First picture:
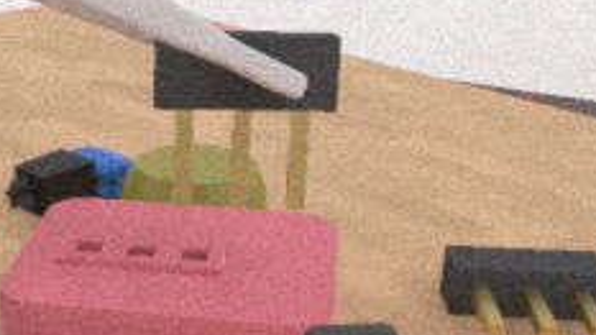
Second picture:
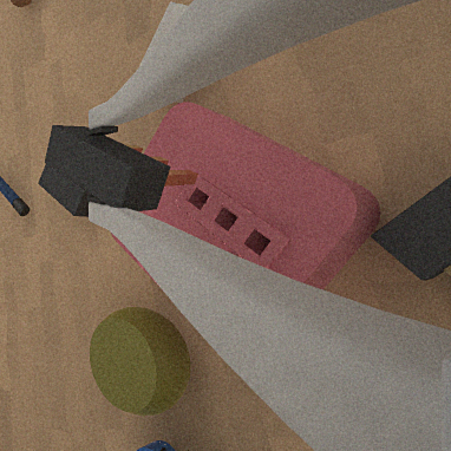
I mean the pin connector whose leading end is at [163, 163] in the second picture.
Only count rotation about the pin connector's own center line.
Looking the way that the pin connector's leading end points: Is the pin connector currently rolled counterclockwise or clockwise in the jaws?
Clockwise

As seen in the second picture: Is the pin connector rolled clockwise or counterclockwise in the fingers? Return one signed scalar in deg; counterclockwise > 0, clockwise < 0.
-22

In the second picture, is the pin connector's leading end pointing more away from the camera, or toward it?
Away

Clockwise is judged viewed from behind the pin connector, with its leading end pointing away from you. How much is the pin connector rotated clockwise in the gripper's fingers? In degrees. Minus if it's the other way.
22

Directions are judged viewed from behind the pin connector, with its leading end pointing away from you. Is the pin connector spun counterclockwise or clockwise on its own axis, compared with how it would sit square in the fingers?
Clockwise
